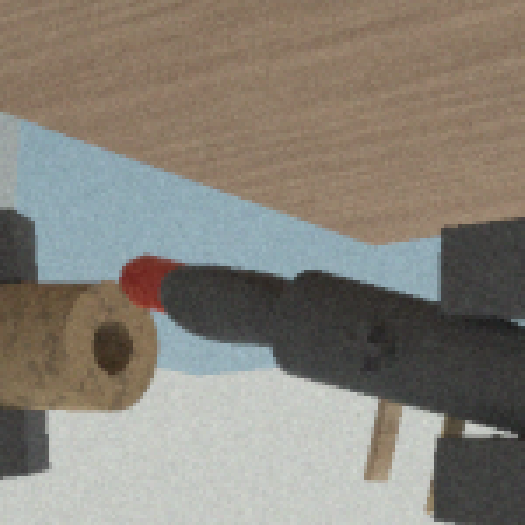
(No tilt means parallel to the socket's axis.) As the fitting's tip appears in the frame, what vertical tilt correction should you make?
Tip tilted down
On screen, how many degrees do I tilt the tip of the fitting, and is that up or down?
12°, down
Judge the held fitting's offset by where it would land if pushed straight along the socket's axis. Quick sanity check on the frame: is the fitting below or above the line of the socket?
Above
